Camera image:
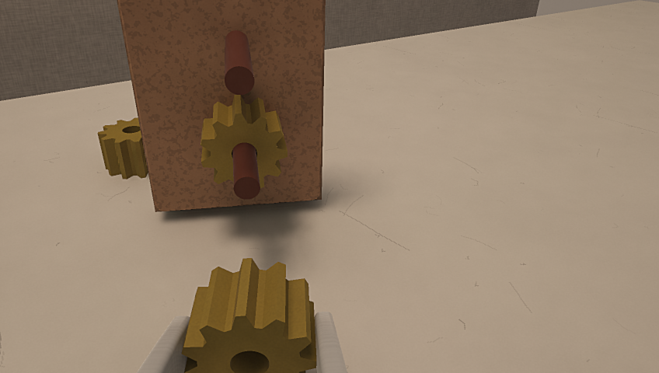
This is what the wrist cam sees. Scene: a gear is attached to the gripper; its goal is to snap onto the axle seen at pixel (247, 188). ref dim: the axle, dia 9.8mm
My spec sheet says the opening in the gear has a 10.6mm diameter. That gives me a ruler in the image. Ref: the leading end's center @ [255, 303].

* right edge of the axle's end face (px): [260, 187]
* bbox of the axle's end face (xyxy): [233, 176, 260, 199]
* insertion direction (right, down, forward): [-0.19, -0.49, 0.85]
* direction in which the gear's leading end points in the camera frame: [-0.07, -0.51, 0.86]
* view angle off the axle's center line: 30°
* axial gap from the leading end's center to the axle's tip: 44.1 mm
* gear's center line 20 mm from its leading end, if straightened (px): [258, 354]
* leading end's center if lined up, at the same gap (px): [252, 262]
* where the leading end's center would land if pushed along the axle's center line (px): [249, 224]
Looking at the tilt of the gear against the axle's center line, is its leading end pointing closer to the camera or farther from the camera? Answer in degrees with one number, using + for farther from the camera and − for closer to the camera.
-1
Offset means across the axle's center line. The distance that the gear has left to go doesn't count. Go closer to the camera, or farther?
Closer.
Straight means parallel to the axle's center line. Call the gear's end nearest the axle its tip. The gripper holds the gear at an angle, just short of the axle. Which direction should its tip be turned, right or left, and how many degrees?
Left, 6 degrees
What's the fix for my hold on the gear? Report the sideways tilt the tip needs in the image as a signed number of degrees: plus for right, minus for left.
-6°
